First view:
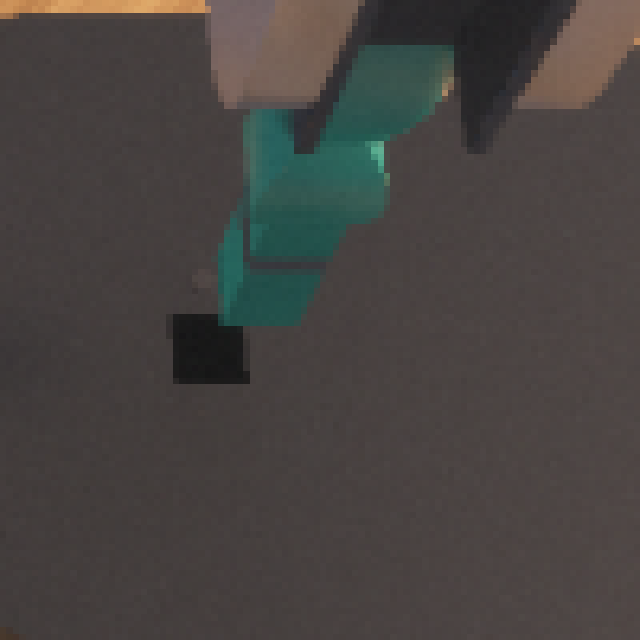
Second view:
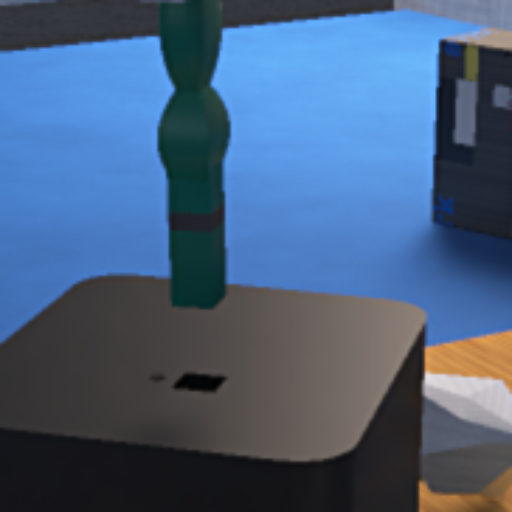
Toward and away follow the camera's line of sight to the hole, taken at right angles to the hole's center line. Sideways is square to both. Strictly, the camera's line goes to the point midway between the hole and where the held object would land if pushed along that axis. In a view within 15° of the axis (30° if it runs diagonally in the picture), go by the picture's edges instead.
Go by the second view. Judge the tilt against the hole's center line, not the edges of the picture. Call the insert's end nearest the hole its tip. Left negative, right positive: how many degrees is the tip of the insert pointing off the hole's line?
2°
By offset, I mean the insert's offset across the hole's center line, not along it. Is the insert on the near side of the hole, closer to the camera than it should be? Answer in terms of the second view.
No
